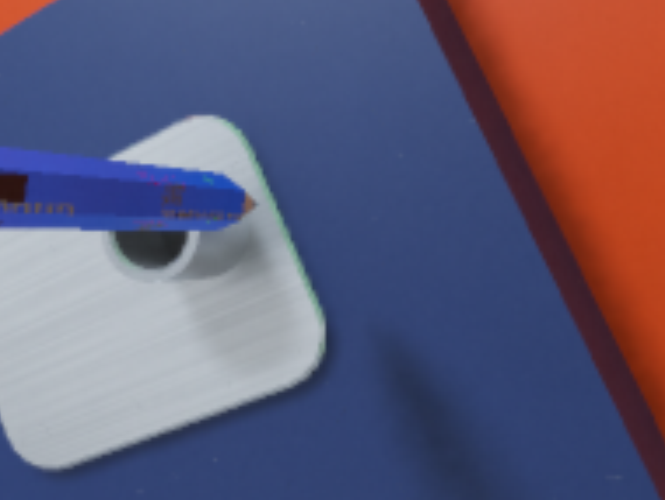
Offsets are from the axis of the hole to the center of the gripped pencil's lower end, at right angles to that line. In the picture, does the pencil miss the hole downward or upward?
It misses upward in the picture.
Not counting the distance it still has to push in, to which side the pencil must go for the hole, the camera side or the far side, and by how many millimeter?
To the far side, 20.5 mm.
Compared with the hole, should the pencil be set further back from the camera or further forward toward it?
Further back
